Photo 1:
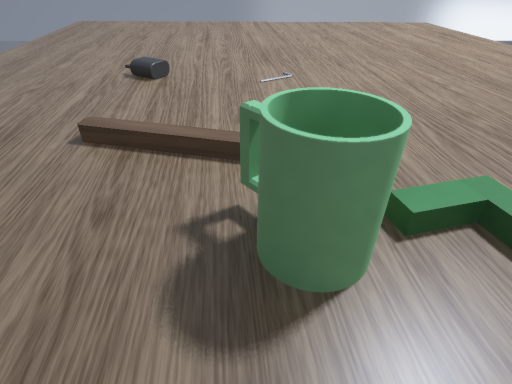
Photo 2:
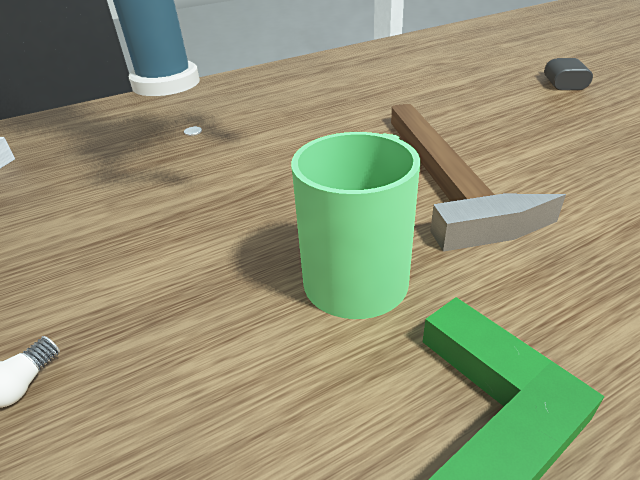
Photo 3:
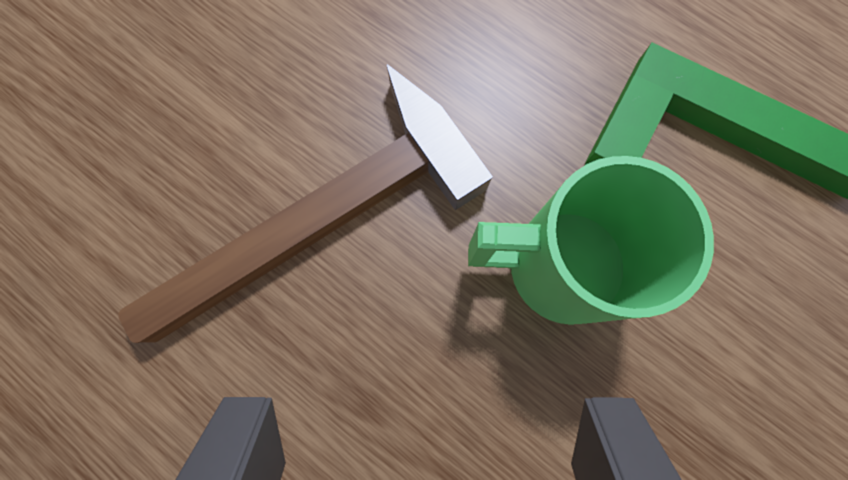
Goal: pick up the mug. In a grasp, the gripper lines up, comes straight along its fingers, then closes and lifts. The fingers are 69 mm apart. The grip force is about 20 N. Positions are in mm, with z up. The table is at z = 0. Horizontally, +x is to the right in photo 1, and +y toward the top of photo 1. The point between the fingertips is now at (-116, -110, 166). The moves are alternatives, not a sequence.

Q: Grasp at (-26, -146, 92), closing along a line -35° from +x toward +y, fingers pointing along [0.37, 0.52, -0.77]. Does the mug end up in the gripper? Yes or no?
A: No

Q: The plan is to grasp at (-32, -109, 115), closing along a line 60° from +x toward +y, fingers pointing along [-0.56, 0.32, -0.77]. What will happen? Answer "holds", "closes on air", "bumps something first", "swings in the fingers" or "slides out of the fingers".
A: closes on air

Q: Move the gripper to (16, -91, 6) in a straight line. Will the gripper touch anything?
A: Yes.
